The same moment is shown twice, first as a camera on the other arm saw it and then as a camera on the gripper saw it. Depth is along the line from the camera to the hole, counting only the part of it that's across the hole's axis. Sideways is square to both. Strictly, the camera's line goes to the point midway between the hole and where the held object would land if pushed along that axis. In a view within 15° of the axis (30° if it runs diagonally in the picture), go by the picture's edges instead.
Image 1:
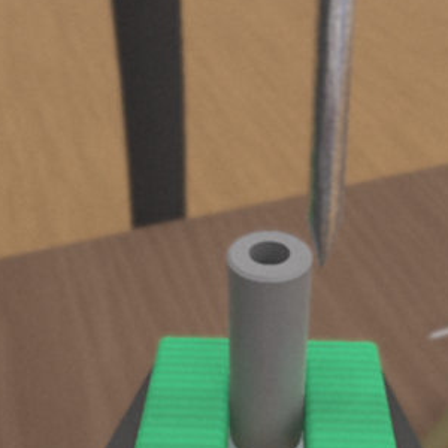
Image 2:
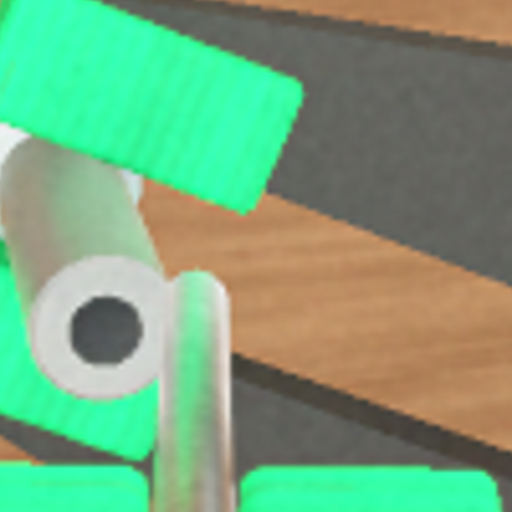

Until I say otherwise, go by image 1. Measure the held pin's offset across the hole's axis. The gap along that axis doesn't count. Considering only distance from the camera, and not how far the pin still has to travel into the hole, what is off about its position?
It is too close to the camera
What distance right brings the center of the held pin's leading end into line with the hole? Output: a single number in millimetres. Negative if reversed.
-5
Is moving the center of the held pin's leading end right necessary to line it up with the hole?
no
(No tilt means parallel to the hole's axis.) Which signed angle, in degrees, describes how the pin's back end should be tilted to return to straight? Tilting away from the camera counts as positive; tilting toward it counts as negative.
-10°
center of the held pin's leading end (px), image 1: (322, 266)
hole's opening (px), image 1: (269, 252)
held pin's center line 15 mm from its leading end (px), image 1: (329, 121)
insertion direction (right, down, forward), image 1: [0.00, 0.86, 0.51]
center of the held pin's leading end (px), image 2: (195, 274)
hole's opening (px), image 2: (105, 331)
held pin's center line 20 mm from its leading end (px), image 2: (194, 386)
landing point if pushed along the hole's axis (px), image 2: (193, 269)
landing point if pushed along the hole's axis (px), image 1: (321, 273)
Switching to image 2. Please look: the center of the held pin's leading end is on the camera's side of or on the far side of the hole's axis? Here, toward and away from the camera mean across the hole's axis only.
camera's side
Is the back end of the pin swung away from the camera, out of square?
No
